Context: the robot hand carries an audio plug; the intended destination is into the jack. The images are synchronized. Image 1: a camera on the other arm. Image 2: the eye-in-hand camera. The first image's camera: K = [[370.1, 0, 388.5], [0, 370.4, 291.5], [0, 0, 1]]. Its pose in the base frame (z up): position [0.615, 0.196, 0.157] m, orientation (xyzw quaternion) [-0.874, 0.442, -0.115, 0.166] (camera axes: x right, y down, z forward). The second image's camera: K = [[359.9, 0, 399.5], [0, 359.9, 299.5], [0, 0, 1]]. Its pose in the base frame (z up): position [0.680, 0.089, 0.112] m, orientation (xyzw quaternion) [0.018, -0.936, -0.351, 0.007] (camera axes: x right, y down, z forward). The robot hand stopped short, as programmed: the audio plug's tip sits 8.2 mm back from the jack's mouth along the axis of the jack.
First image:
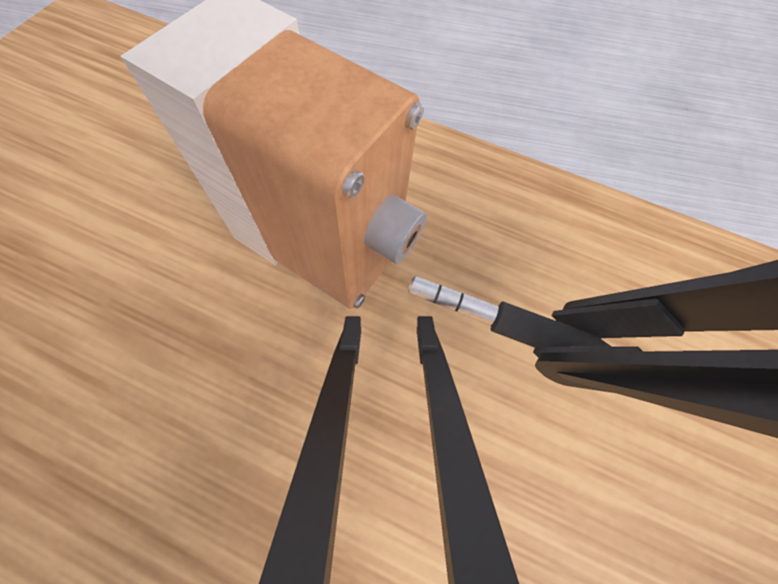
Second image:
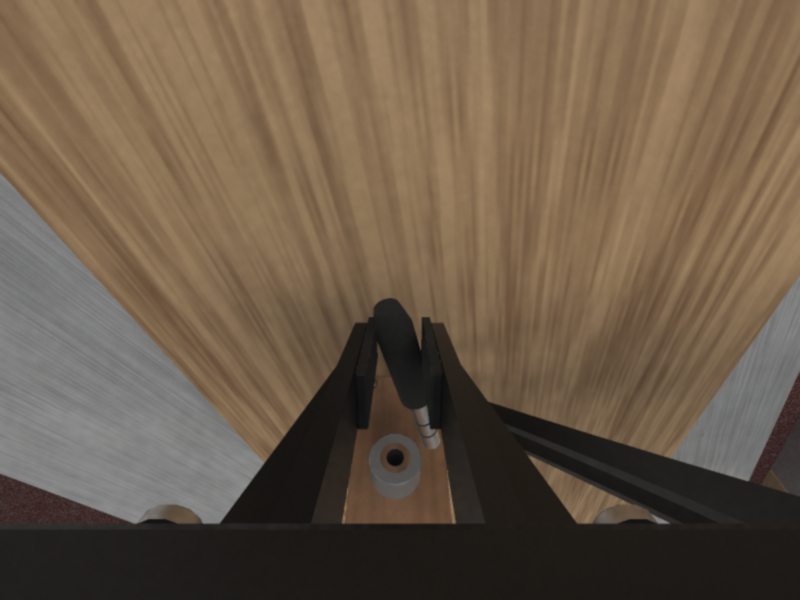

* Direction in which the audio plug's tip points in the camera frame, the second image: [0.22, 0.75, 0.63]
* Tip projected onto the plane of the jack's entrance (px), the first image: (389, 271)
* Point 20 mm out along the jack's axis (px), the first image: (462, 269)
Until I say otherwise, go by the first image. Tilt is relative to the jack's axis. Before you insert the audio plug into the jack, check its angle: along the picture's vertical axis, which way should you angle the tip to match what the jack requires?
Up
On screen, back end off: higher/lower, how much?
Higher, 11°
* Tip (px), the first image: (410, 284)
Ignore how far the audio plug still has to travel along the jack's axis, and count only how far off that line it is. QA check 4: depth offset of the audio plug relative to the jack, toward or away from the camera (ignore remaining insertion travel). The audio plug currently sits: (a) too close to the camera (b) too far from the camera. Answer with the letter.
a
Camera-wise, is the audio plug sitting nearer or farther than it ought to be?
nearer
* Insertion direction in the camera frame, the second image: [0.00, 0.75, 0.66]
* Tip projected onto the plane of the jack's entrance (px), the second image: (430, 452)
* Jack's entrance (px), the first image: (411, 239)
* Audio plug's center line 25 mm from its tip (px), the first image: (482, 310)
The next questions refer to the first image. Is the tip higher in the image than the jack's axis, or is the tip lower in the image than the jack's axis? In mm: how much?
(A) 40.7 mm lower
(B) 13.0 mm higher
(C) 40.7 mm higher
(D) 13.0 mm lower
D
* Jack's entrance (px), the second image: (395, 457)
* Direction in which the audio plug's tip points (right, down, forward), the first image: [-0.93, -0.35, 0.07]
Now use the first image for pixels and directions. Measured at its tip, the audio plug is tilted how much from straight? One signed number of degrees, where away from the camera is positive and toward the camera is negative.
-7°
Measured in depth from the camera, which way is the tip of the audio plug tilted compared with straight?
Toward the camera
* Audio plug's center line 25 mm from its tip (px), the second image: (419, 403)
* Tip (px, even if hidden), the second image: (432, 442)
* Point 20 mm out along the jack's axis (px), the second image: (394, 430)
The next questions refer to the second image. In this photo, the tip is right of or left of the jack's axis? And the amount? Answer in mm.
13.5 mm right
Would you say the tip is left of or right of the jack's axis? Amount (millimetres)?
13.5 mm right
